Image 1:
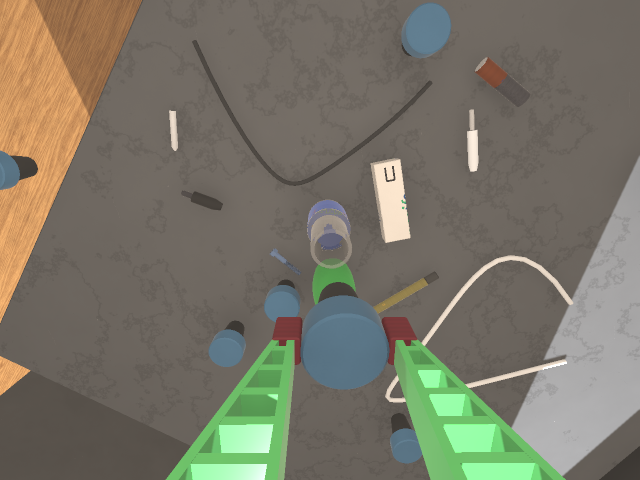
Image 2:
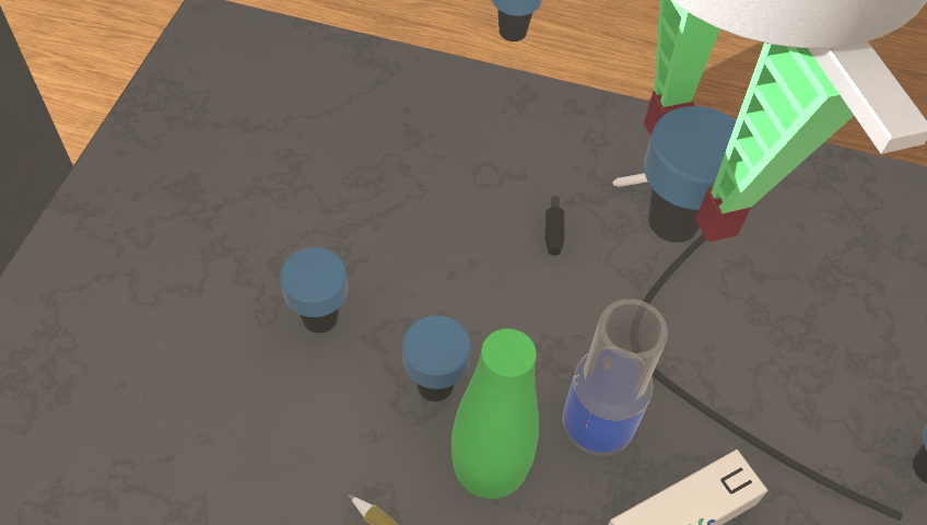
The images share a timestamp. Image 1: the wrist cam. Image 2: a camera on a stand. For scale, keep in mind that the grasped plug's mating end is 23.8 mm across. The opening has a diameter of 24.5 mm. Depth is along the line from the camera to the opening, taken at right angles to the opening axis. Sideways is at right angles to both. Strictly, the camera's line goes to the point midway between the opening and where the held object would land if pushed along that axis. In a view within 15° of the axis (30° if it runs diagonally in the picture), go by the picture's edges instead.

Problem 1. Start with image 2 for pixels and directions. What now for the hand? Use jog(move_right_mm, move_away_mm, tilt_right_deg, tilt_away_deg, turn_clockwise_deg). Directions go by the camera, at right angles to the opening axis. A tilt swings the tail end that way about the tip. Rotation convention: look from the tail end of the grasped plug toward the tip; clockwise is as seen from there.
jog(-0.3, 0.0, 0, 0, 0)
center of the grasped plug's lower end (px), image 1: x=338, y=299
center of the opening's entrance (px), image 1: x=331, y=249
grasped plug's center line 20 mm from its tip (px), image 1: x=340, y=320
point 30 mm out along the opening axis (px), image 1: x=333, y=264
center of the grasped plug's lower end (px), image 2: x=673, y=221
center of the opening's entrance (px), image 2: x=633, y=328
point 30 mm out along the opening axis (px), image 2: x=647, y=291
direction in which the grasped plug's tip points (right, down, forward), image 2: [-0.04, 0.55, 0.83]
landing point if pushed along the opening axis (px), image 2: x=634, y=328
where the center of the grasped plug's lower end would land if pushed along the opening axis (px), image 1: x=331, y=249
